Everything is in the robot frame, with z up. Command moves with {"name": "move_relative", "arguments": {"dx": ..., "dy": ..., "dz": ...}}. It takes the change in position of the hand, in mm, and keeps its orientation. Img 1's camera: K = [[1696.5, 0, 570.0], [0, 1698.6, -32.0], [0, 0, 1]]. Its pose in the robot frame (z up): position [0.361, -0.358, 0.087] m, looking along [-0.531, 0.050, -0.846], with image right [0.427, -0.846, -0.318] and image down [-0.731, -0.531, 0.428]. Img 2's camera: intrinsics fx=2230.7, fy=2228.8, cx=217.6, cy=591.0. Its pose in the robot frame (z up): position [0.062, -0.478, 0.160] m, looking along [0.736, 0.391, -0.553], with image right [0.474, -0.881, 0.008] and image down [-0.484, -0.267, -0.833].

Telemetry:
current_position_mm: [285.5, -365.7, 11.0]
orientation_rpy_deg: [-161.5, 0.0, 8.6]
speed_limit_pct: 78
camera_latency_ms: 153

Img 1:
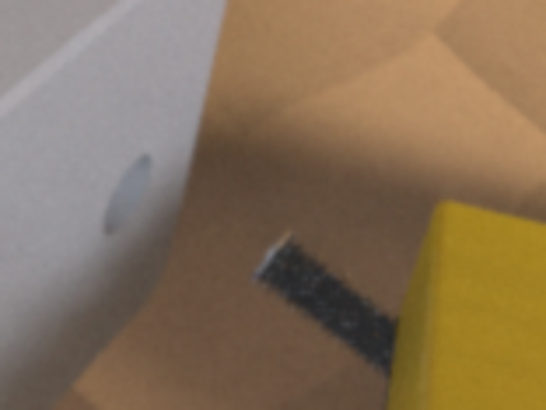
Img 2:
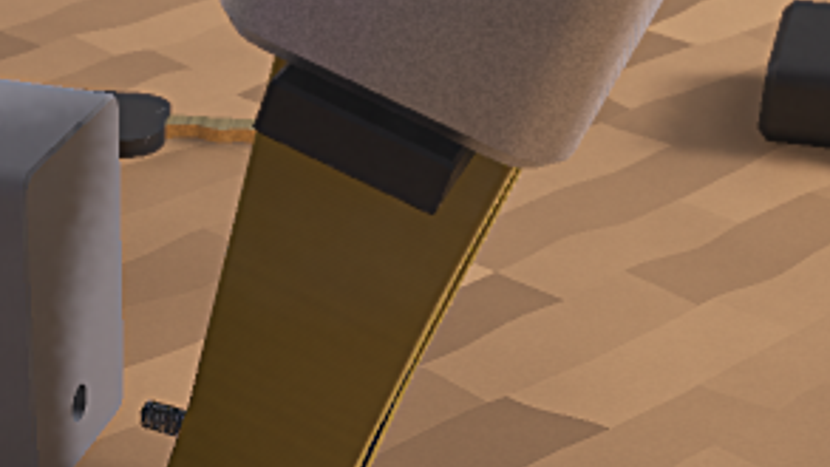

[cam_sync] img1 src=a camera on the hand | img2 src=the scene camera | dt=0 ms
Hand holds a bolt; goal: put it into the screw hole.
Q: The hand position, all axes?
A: [285.5, -365.7, 11.0]
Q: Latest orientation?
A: [-161.5, 0.0, 8.6]
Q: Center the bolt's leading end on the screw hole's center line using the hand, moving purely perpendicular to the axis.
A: {"name": "move_relative", "arguments": {"dx": -0.5, "dy": -0.1, "dz": 0.1}}
